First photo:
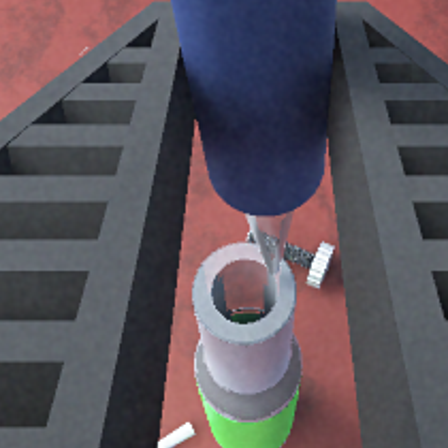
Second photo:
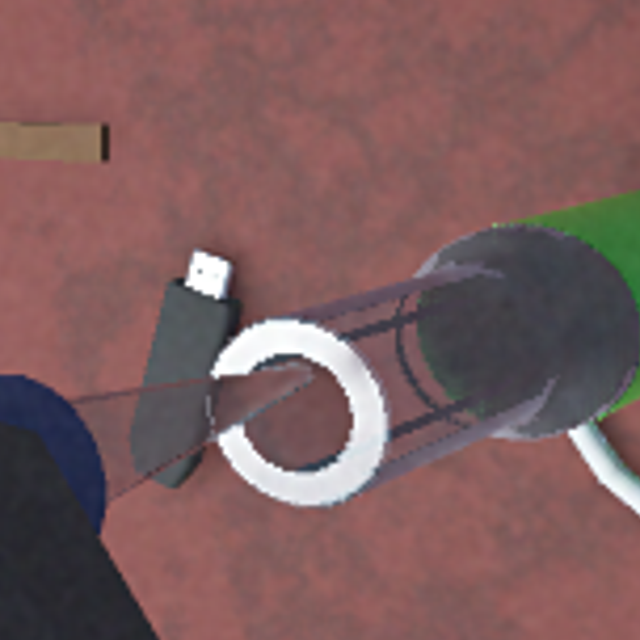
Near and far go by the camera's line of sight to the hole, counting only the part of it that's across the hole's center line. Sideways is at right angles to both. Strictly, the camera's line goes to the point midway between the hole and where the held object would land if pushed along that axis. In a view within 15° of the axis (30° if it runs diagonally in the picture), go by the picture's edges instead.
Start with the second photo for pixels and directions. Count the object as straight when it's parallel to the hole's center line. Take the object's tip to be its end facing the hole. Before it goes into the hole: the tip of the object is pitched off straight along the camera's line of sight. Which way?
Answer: Toward the lens
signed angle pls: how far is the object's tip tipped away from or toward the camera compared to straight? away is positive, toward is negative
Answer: -2°
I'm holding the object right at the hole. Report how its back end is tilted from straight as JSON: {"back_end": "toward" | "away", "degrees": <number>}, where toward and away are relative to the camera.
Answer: {"back_end": "away", "degrees": 2}
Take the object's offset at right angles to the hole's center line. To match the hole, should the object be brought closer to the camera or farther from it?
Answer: Farther
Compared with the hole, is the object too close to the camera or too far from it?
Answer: Too close
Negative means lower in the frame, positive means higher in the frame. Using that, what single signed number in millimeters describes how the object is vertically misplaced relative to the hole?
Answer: +3.0 mm
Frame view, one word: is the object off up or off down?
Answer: up
